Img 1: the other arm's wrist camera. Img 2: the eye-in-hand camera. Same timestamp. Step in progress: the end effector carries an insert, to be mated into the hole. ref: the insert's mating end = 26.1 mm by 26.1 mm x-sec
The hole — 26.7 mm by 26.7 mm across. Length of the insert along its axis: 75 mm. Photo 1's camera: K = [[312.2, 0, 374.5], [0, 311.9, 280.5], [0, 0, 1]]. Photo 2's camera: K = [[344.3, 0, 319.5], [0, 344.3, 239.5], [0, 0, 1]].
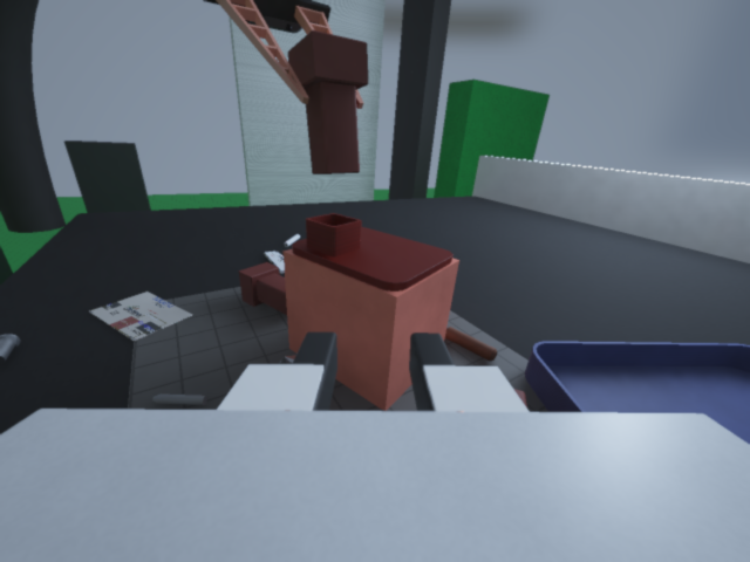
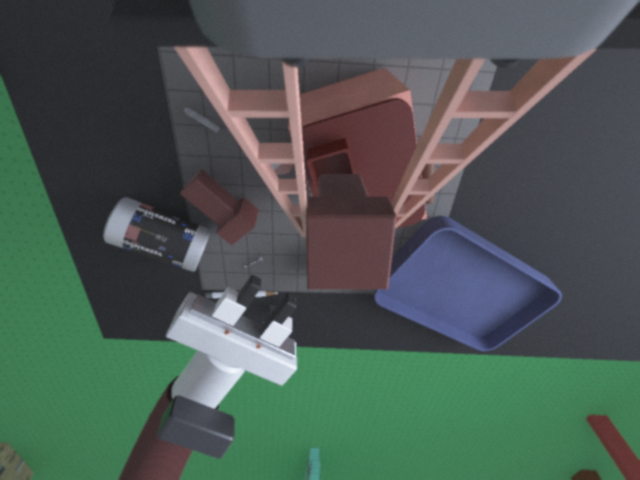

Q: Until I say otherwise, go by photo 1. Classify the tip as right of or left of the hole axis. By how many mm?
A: Right, 1.1 mm

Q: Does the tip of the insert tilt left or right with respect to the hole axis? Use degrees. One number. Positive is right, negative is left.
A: 4.9

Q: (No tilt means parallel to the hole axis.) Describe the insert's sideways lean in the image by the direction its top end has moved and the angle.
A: Left, 4.9°

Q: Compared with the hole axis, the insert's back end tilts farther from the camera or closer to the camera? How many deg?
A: Farther, 5.9°

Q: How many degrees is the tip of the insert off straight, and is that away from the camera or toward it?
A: 5.9°, toward the camera

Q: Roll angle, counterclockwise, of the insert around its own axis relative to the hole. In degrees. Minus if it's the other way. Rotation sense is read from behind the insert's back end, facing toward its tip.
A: -16.6

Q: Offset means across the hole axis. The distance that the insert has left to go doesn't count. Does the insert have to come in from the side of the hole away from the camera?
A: Yes

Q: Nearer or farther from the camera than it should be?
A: farther
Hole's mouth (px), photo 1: (333, 219)
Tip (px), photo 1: (335, 173)
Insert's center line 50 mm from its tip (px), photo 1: (329, 92)
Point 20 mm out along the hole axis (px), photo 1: (334, 191)
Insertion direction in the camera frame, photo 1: [-0.06, 0.91, 0.42]
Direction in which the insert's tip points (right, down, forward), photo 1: [0.04, 0.94, 0.34]
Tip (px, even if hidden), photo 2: (339, 194)
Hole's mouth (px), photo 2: (333, 174)
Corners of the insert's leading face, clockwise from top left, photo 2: (319, 175), (360, 175), (358, 212), (319, 212)
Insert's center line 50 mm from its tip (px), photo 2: (345, 229)
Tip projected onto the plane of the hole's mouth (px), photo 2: (336, 172)
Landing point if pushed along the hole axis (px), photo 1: (335, 219)

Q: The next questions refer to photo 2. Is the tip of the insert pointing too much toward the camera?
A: No
